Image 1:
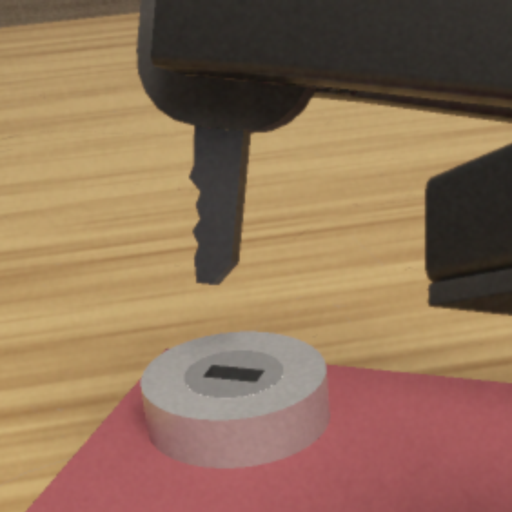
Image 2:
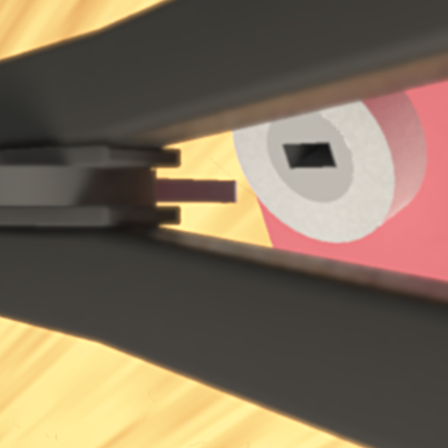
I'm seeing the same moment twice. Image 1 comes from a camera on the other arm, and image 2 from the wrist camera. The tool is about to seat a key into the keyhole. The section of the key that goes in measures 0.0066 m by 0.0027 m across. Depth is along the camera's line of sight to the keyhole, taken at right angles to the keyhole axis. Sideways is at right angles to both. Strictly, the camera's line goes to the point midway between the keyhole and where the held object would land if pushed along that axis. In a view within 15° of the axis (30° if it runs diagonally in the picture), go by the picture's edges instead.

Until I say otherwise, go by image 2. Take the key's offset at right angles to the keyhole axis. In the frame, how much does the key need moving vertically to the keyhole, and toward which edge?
2 mm, toward the bottom edge

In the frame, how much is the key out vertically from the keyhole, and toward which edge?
2 mm, toward the top edge

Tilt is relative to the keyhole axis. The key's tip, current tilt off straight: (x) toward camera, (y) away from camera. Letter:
y

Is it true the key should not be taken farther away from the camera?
Yes

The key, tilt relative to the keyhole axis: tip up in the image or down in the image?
Down

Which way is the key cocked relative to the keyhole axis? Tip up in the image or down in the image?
Down
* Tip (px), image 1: (207, 284)
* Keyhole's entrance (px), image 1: (233, 373)
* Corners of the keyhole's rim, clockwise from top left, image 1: (212, 364), (265, 370), (256, 382), (202, 377)
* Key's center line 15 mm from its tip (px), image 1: (219, 161)
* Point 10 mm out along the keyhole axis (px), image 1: (225, 302)
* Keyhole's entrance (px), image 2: (309, 155)
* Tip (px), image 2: (231, 192)
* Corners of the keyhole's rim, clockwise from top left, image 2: (281, 143), (329, 141), (337, 167), (289, 168)
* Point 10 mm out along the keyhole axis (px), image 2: (258, 190)
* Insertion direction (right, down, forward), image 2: [0.72, -0.42, 0.56]
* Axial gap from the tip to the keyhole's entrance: 0.012 m
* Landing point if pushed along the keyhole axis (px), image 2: (292, 150)
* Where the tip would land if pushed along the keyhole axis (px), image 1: (218, 369)
